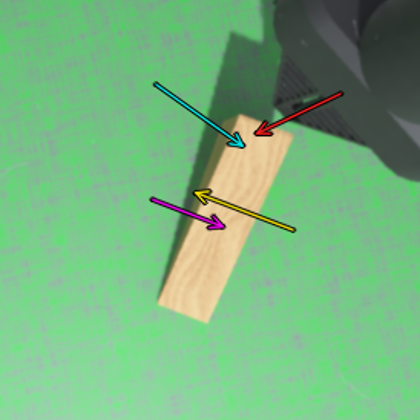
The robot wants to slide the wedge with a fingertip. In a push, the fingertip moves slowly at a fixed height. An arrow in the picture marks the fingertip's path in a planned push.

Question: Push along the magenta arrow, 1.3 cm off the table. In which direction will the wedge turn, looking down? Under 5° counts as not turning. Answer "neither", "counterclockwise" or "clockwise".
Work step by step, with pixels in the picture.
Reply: The push goes from (152, 199) to (222, 226).
In the picture, it goes mostly right.
The center of mass is at (229, 194).
The push's line passes below the center of mass.
Pushing right, below the center of mass, turns it counterclockwise.
Answer: counterclockwise
